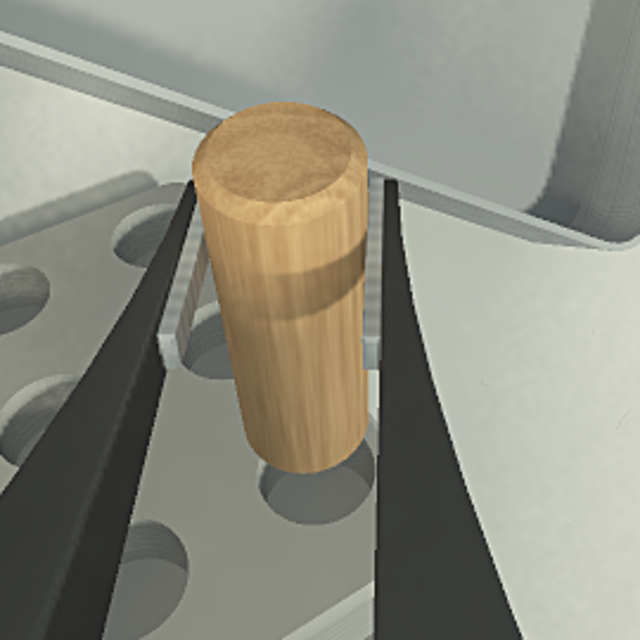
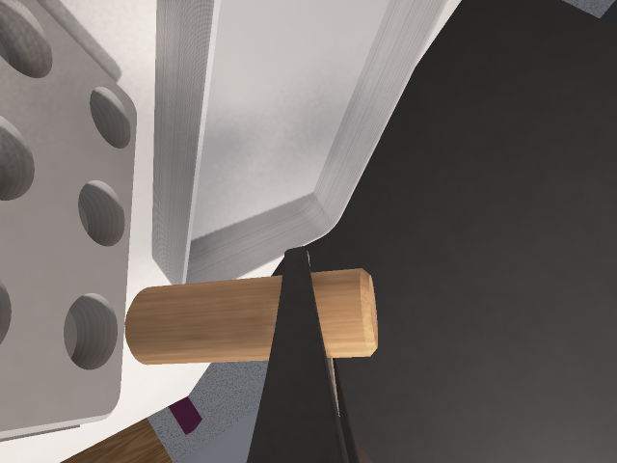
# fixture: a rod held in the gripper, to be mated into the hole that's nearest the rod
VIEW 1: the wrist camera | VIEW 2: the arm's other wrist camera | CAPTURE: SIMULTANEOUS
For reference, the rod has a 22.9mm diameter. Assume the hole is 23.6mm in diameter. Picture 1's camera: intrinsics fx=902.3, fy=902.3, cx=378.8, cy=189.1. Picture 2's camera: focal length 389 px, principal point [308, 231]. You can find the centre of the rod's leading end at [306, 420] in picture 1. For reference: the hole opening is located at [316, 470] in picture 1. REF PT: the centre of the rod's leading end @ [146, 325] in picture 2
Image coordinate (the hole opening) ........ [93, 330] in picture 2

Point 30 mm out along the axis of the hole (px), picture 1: [308, 377]
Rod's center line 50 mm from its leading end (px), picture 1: [288, 243]
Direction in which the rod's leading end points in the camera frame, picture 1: [-0.01, 0.69, 0.72]
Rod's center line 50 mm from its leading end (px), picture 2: [305, 315]
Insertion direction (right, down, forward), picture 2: [-0.97, 0.17, 0.15]
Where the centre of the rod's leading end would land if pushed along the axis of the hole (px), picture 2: [89, 333]
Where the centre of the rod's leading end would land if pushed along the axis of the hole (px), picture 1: [312, 477]
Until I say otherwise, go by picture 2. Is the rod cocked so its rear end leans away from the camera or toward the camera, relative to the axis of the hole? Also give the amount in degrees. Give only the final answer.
Toward, 3°
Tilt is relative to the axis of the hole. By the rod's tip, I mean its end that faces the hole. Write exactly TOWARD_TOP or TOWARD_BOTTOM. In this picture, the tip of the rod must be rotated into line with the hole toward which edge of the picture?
TOWARD_BOTTOM
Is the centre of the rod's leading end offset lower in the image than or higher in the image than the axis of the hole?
Lower
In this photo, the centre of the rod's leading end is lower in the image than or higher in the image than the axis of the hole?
Lower
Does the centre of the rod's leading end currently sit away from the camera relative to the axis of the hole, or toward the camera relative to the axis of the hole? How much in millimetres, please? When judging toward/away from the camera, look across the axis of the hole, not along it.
Toward, 1.7 mm
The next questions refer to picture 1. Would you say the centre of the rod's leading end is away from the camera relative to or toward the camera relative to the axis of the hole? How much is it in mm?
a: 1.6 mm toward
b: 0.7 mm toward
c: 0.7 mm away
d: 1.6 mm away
a
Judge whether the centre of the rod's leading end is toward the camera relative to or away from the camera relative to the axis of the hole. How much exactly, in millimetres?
Toward, 1.6 mm
